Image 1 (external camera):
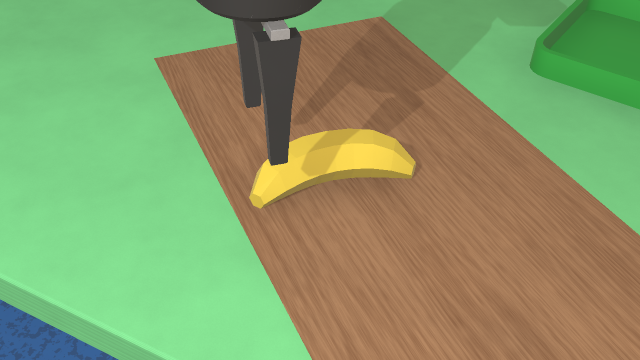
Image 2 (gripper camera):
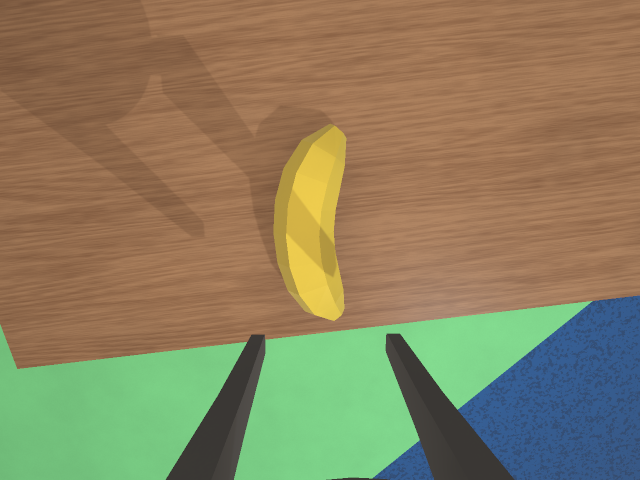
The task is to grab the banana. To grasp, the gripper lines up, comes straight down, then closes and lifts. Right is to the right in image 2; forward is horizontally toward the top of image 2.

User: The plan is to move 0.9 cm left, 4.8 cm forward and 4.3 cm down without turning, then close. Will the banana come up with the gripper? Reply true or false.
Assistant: true

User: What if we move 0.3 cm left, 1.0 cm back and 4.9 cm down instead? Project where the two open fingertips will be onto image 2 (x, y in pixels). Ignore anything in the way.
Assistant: (273, 315) and (362, 314)

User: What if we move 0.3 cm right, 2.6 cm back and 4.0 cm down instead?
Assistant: (281, 344) and (373, 343)

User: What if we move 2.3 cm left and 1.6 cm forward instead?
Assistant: (215, 314) and (339, 313)
